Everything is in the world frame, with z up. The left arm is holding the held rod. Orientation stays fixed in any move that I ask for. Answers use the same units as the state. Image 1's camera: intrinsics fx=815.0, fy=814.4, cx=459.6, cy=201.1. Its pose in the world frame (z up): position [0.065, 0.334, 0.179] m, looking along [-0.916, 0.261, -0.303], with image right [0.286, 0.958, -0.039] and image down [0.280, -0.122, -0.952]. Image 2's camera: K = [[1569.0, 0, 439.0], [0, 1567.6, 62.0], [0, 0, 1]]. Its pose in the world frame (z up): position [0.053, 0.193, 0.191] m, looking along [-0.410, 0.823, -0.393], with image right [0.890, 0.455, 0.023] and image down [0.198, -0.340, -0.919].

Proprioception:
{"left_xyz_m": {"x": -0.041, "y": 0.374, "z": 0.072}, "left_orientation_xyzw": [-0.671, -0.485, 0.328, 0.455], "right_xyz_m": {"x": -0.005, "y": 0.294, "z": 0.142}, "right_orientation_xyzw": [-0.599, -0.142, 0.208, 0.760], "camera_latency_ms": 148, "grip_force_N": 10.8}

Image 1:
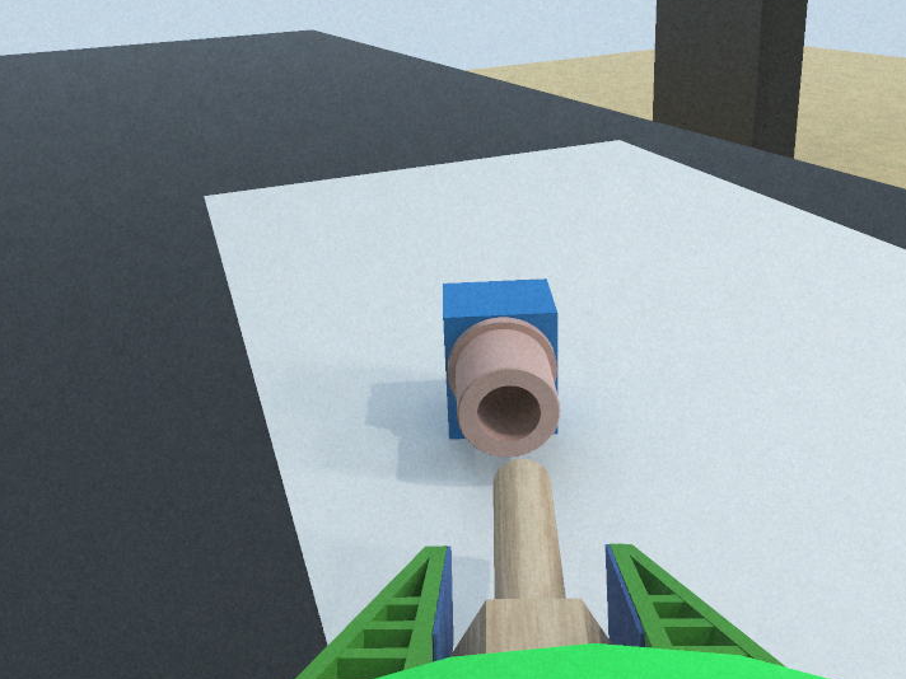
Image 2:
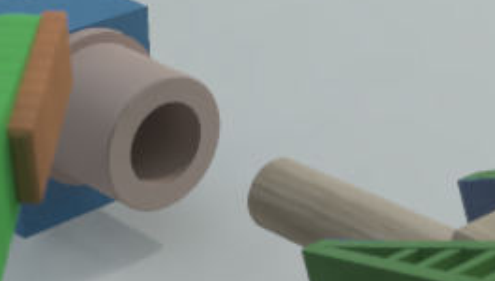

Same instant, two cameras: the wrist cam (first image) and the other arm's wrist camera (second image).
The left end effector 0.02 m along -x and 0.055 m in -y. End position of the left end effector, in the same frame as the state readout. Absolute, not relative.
{"x": -0.061, "y": 0.319, "z": 0.072}
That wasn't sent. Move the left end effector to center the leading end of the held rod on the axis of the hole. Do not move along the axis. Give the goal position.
{"x": -0.041, "y": 0.374, "z": 0.071}
